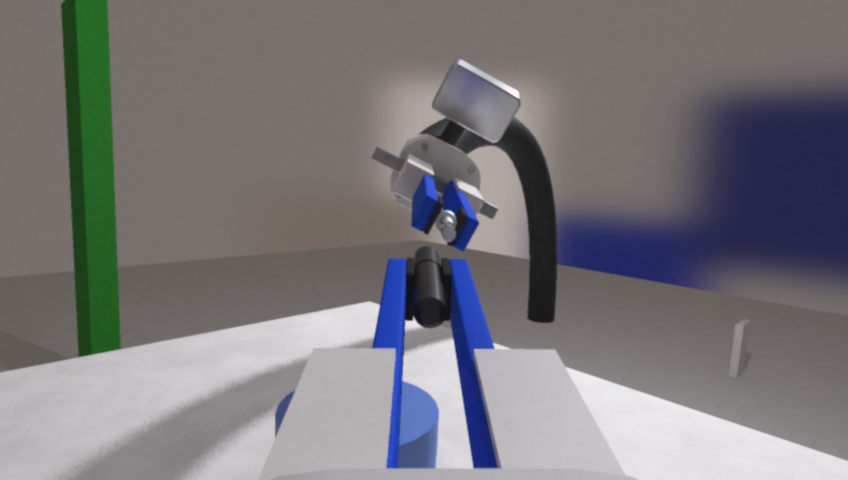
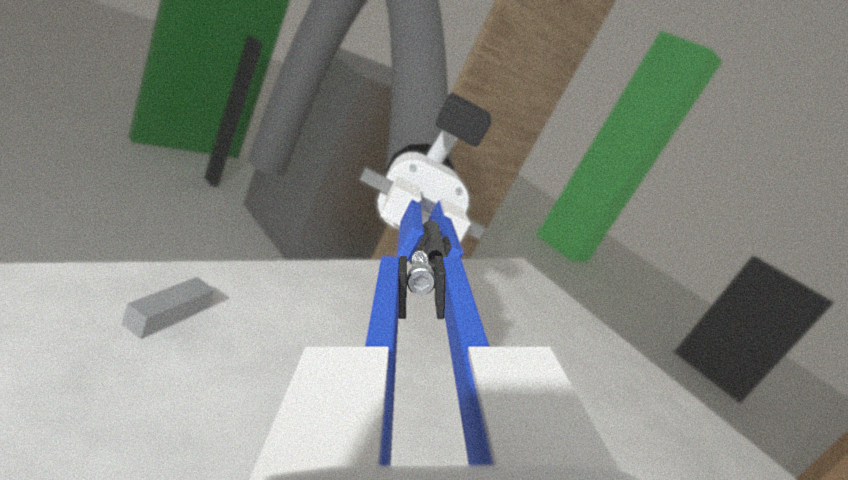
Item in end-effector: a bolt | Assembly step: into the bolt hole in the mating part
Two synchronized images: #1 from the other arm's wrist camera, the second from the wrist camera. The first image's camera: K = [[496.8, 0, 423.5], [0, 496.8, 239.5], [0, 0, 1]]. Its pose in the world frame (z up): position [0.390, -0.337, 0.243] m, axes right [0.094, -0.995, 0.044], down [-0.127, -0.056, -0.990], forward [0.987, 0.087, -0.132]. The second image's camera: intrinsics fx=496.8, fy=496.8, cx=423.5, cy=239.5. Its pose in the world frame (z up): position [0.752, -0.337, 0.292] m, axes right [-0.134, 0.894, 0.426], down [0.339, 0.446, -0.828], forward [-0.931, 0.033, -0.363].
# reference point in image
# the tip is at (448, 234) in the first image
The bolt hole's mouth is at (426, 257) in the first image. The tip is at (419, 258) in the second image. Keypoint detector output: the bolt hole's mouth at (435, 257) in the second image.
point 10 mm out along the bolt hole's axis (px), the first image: (426, 249)
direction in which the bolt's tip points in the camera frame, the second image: [-0.03, -0.27, 0.96]
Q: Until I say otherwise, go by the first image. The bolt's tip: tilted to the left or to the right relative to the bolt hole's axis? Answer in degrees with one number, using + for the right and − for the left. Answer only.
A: 0
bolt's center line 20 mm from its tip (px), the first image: (445, 222)
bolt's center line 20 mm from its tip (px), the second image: (420, 277)
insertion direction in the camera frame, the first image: [0.01, 0.27, -0.96]
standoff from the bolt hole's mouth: 22.3 mm
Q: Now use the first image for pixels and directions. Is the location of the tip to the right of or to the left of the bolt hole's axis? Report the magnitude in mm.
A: right, 9.5 mm
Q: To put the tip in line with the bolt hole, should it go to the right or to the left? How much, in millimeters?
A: left, 9.5 mm
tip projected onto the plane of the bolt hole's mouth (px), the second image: (418, 241)
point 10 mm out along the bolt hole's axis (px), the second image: (436, 264)
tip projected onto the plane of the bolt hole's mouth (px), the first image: (452, 250)
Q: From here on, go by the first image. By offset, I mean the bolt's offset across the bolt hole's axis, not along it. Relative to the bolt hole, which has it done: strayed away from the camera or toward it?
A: toward
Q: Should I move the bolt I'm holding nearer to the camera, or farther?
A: I should move it farther.
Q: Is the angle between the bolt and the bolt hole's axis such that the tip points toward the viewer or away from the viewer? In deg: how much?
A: 0°
